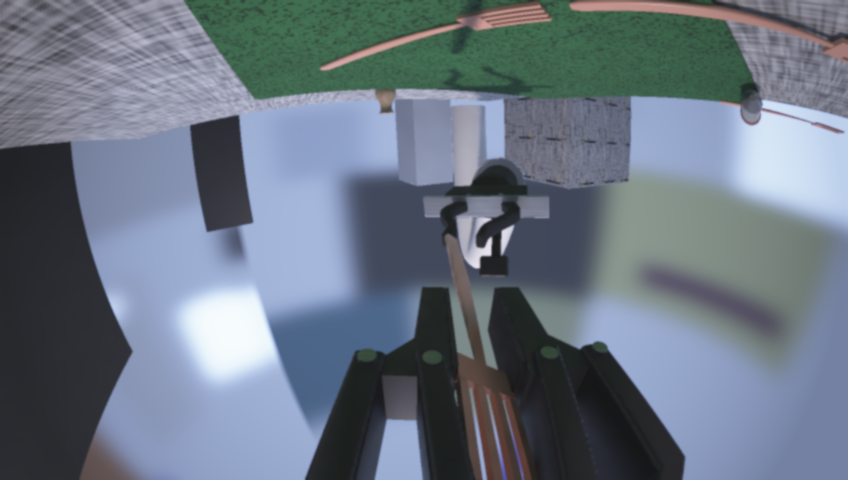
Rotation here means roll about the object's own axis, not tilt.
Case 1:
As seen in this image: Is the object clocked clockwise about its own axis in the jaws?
yes

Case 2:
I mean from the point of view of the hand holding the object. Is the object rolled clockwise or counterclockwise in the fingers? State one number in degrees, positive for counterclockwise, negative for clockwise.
-30

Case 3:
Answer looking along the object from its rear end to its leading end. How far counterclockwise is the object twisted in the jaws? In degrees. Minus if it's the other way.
-30

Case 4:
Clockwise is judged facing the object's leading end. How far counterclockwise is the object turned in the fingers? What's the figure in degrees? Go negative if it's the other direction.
30
